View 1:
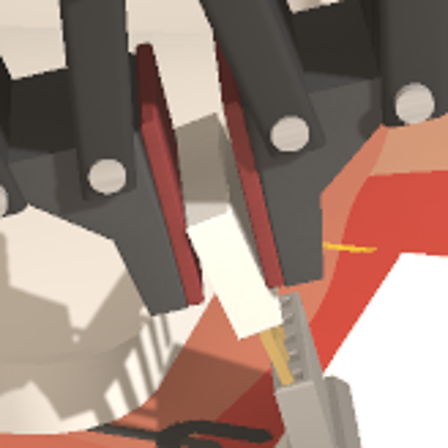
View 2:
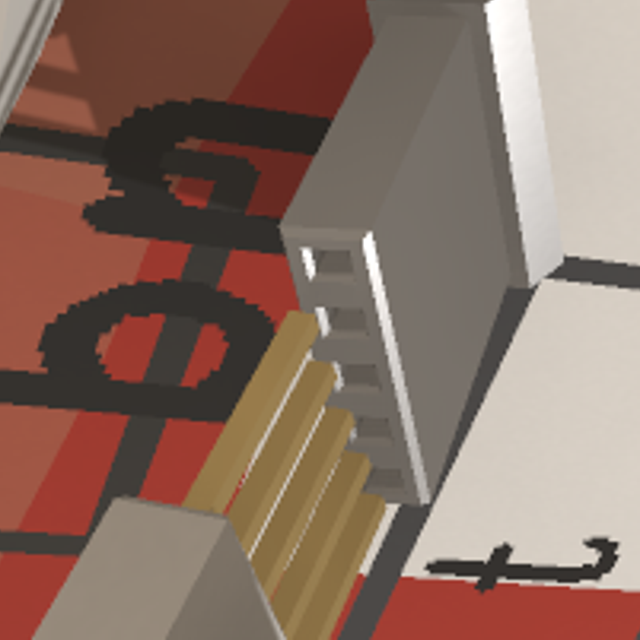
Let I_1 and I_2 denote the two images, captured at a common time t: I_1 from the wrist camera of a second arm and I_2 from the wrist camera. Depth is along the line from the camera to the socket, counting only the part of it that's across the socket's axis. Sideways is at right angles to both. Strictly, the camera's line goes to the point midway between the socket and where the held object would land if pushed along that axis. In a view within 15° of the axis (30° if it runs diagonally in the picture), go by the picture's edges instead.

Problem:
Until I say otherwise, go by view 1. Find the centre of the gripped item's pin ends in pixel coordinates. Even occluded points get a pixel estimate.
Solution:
(280, 337)
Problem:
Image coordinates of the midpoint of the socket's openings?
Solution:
(286, 338)
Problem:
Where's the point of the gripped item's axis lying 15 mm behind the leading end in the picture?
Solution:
(240, 251)
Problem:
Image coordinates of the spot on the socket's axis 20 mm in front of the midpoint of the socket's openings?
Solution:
(248, 212)
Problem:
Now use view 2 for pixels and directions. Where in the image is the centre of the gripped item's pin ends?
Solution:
(341, 414)
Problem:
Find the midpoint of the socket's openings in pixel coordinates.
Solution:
(356, 378)
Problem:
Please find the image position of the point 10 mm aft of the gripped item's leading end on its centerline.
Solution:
(243, 612)
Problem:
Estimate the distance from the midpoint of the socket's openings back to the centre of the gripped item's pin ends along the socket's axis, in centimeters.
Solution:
0.12
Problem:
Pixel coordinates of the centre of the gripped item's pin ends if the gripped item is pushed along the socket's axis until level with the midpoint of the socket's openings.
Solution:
(350, 393)
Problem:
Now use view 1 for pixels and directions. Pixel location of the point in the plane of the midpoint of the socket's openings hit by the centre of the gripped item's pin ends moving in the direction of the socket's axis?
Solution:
(282, 345)
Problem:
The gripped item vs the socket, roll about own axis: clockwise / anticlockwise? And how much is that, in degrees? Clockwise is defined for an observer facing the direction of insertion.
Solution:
0°
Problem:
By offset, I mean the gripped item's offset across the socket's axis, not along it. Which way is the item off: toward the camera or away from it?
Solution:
Toward the camera, 1.4 mm.
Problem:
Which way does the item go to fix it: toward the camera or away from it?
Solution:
Away from the camera, 1.4 mm.
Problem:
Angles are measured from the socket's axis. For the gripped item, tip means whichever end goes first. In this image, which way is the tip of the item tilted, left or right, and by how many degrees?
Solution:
Right, 7 degrees
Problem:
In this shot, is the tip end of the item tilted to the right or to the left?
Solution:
It's tilted to the right.
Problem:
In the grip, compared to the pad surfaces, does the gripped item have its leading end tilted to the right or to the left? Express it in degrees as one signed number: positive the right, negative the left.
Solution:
9
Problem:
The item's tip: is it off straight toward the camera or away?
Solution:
Away, by 5°.
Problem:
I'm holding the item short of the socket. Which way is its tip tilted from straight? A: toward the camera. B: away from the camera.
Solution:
B
